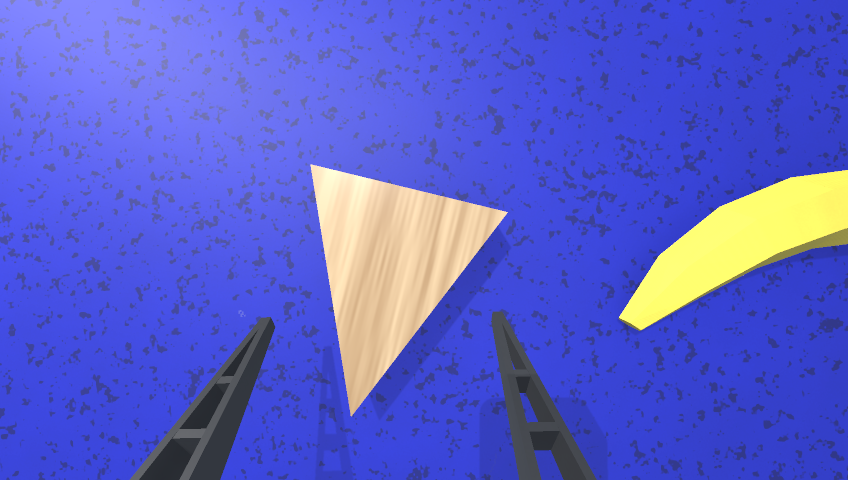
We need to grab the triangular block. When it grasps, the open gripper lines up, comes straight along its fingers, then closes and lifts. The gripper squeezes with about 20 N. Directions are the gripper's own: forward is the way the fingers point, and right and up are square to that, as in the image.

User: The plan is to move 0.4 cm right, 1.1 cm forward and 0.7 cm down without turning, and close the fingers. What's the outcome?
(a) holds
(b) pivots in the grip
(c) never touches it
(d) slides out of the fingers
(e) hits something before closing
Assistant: d
